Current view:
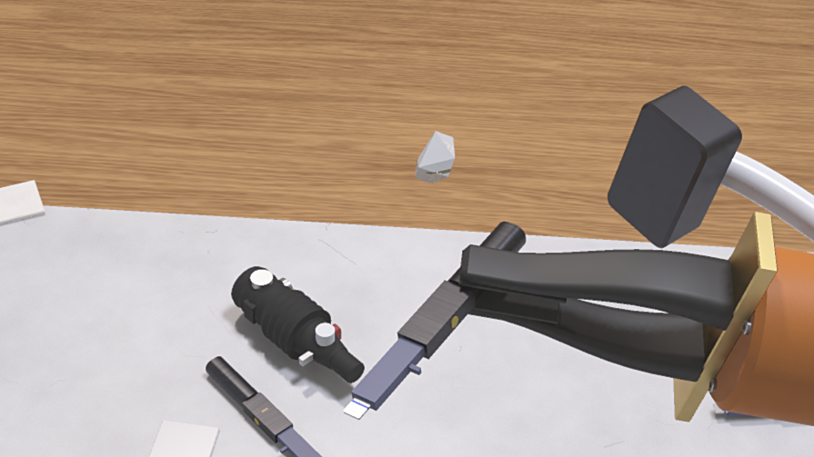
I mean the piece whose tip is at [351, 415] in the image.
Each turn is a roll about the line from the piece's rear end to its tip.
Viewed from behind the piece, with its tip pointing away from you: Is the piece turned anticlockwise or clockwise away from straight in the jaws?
Clockwise
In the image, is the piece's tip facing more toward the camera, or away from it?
Toward
